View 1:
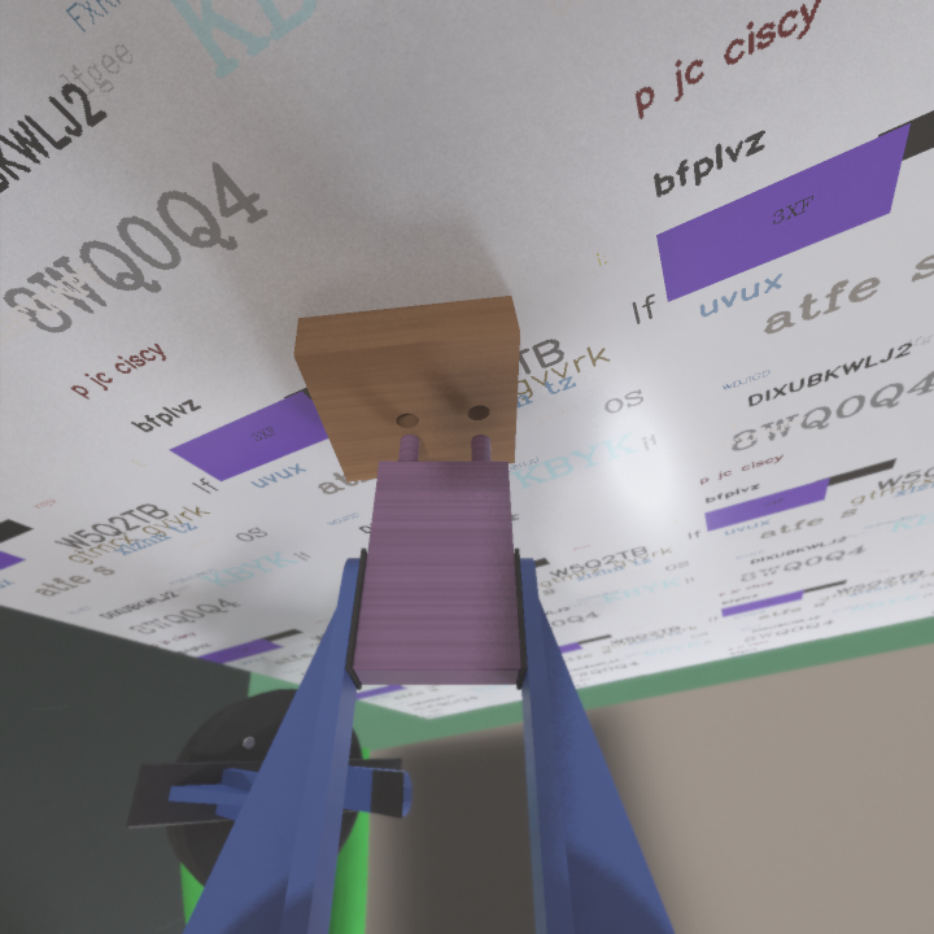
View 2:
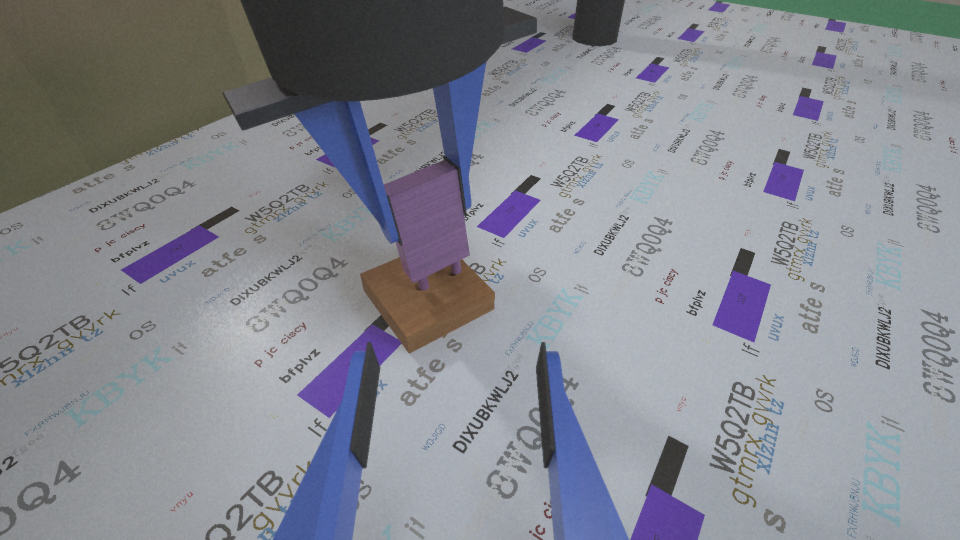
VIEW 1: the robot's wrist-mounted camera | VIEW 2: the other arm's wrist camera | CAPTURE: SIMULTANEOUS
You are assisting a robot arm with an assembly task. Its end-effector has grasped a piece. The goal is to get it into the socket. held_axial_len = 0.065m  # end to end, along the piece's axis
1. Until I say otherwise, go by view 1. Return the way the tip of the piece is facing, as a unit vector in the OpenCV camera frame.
[0.00, -0.79, 0.61]

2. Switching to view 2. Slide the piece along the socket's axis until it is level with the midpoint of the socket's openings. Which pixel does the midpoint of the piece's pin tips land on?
[441, 284]

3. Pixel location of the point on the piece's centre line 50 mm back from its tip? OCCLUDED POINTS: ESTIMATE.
[424, 204]

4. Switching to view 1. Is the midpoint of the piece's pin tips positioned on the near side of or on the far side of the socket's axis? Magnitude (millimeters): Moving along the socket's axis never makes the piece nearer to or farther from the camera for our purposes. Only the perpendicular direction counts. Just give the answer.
far side, 5 mm

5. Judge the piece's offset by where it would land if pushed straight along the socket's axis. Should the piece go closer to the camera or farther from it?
Closer

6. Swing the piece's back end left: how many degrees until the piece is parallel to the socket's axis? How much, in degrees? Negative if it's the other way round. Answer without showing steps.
-6

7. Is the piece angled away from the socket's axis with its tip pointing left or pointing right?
right

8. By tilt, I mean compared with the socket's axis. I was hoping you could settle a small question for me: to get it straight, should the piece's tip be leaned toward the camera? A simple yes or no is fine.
Yes

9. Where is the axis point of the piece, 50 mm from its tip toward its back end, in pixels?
[440, 608]

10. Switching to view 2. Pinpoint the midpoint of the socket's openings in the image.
[436, 279]

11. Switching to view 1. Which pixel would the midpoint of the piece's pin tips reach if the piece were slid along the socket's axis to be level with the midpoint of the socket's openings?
[444, 428]

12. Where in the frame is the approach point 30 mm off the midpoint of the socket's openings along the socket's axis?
[452, 509]

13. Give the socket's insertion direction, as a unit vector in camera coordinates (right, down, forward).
[-0.10, -0.81, 0.57]

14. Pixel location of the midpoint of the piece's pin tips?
[445, 439]

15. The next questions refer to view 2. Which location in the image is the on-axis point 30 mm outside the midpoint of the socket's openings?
[433, 237]

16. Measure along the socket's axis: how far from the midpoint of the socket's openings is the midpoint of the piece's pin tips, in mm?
4 mm

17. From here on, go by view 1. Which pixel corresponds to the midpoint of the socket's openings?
[443, 416]

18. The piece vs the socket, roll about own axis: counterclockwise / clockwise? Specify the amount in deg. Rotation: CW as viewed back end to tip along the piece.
clockwise, 3°

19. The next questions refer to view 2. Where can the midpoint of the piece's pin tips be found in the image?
[440, 279]

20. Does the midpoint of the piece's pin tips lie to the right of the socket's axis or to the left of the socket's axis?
right

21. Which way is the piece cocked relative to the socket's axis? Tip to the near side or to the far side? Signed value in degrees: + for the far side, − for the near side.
0
